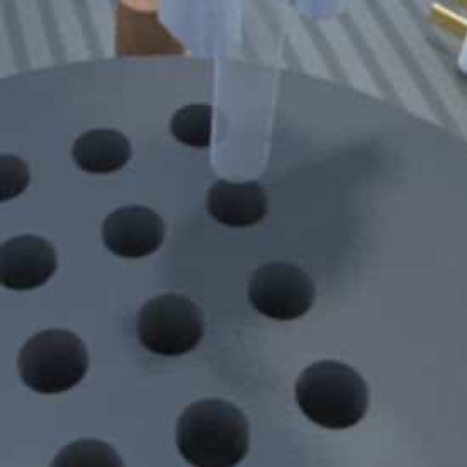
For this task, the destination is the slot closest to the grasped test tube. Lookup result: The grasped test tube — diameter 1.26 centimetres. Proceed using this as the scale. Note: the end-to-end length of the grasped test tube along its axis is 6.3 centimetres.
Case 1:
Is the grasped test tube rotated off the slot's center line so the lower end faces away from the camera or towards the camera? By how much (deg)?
0°
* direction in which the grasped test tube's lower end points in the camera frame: [0.01, 0.61, 0.79]
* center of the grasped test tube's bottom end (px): (238, 163)
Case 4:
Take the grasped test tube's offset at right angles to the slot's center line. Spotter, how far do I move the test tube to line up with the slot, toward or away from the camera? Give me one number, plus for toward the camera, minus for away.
+3 mm
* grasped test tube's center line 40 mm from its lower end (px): (250, 29)
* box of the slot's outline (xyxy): [205, 176, 268, 227]
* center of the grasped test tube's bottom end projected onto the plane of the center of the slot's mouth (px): (235, 192)
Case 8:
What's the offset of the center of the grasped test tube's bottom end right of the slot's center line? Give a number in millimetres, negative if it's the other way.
-1
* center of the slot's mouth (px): (237, 201)
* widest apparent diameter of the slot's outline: 64 px
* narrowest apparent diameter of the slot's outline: 51 px
